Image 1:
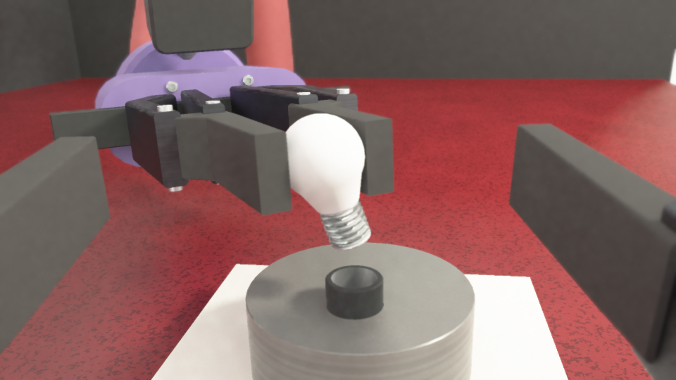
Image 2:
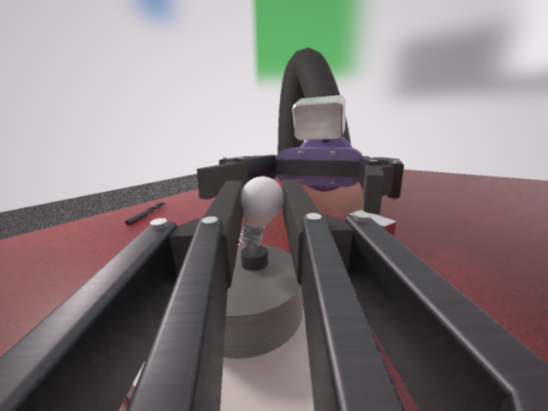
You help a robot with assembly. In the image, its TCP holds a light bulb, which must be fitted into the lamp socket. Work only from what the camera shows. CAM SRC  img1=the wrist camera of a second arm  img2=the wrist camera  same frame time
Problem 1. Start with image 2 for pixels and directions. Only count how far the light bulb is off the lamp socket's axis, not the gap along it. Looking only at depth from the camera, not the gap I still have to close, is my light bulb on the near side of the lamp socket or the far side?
It's on the near side.

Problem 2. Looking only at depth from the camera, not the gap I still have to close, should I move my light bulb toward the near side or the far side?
Toward the far side.

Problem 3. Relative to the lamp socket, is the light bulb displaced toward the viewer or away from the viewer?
Toward the viewer

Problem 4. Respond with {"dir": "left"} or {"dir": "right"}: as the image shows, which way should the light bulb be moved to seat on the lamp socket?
{"dir": "right"}

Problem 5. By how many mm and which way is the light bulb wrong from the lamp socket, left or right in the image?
2.3 mm left

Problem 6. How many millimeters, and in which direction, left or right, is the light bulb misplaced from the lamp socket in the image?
2.3 mm, left

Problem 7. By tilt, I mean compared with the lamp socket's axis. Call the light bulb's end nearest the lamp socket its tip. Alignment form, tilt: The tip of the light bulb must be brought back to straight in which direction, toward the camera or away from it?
The tip must be brought back 2° toward the camera.

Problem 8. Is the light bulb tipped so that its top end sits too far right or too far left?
right

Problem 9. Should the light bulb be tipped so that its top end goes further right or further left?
left
